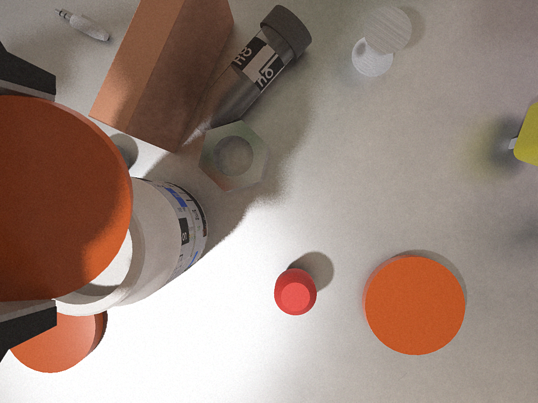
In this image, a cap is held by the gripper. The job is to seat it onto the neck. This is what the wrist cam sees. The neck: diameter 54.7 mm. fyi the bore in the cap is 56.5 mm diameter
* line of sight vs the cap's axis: 20°
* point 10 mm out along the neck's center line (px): (63, 252)
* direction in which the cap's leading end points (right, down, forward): [-0.24, -0.24, 0.94]
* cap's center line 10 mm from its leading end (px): (19, 204)
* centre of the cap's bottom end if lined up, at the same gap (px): (14, 263)
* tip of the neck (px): (77, 249)

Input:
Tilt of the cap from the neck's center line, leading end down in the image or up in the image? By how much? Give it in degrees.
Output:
up, 15°

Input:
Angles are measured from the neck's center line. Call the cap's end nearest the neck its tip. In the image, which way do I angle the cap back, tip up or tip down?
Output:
Tip down

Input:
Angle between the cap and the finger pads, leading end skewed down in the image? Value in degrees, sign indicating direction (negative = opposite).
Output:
-13

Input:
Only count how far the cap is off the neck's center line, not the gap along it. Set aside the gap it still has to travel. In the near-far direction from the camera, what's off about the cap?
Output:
It's too near the camera.

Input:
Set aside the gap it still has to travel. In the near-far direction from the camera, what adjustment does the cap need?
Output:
Move it farther from the camera.
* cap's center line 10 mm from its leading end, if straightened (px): (8, 196)
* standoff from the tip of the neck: 37.9 mm

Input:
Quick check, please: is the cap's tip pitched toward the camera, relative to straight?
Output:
No

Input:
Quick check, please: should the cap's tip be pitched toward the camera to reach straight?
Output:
Yes

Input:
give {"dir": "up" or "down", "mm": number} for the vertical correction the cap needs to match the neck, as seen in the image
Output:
{"dir": "down", "mm": 20.0}

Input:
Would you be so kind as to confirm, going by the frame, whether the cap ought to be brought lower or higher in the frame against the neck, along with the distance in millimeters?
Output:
Lower, 20.0 mm
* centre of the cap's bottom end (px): (30, 196)
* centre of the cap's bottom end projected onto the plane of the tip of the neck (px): (90, 197)
